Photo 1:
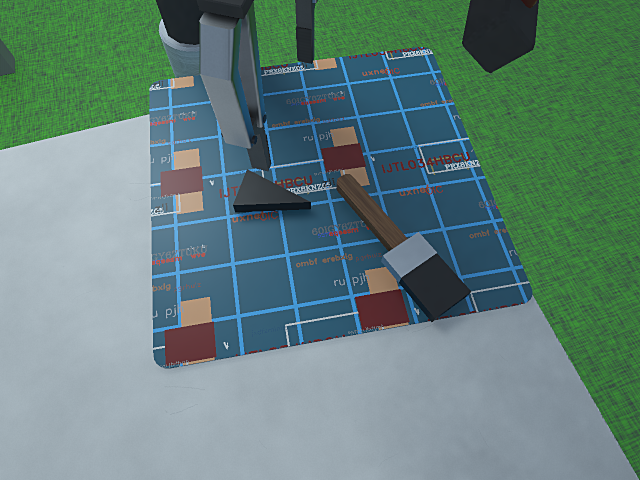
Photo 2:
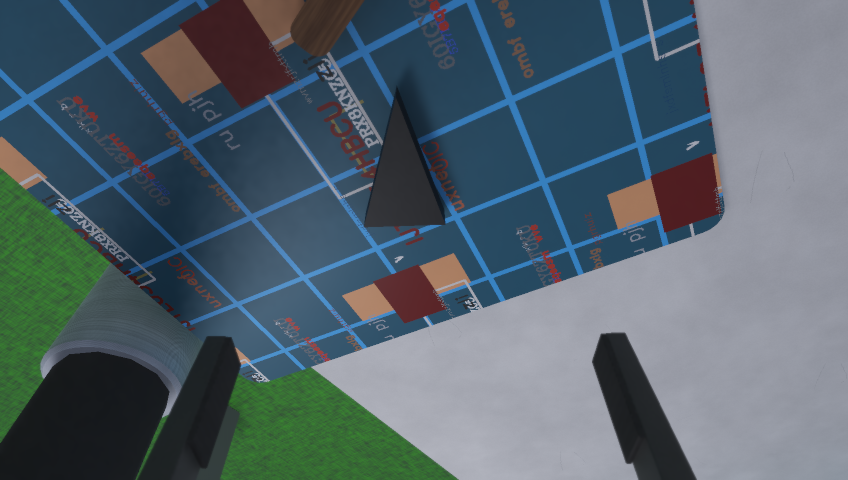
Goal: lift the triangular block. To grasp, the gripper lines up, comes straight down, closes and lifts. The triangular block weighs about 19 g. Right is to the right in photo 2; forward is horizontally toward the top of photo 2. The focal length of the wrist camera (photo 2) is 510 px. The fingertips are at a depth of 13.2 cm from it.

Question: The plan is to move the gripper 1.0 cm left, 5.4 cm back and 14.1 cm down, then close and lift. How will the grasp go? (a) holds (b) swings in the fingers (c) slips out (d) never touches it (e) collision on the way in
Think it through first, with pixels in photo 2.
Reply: Open fingertips: [313, 209] and [485, 208]
Their height above the table: 0.4 cm
Way in: clear.
The fingers overlap it by 1.0 cm from their tips.
Width at the pads: 4.3 cm
Once gripped, the pads press on it head-on.
Weight: about 19 g
Center of mass: [402, 180], 2.1 cm horizontally from the middle of where it's gripped
The pads can hold that.
Answer: a
